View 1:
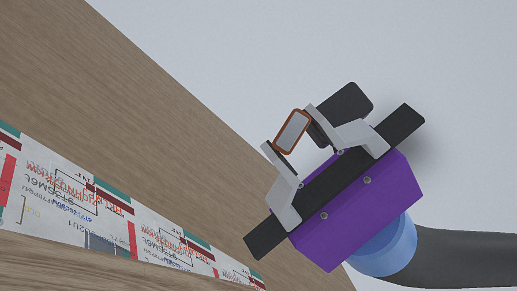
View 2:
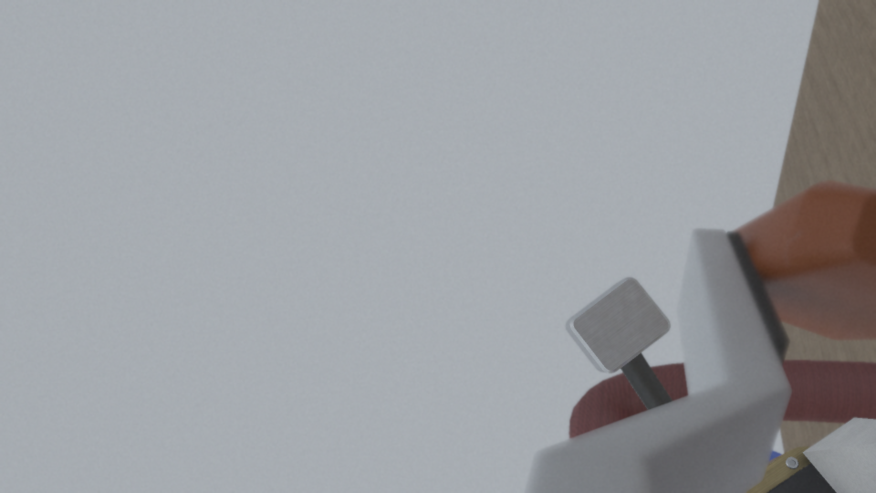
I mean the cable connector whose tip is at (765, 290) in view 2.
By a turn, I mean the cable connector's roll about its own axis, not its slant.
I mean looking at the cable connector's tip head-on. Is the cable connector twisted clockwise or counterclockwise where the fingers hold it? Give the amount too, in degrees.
counterclockwise, 17°
